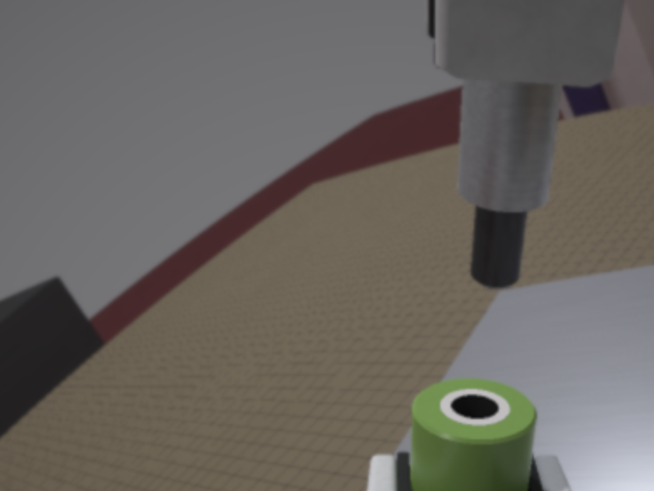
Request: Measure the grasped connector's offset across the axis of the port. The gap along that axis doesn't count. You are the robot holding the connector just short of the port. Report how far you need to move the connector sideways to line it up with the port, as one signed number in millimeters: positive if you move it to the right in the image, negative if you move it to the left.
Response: -1 mm
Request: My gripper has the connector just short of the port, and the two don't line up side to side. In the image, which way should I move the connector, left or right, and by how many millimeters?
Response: Left, 1 mm
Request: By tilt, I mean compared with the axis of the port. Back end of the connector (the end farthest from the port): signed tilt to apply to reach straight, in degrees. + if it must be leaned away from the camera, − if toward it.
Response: 11°
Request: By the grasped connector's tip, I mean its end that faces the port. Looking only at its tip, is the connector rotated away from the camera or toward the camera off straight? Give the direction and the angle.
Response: Away from the camera, 11°
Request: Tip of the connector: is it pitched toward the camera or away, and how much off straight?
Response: Away, 11°
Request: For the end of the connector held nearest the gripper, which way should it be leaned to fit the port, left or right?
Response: left
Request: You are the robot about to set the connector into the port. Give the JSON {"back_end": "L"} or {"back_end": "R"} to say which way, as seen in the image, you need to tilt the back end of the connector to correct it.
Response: {"back_end": "L"}
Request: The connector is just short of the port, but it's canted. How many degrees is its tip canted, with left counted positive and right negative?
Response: +2°
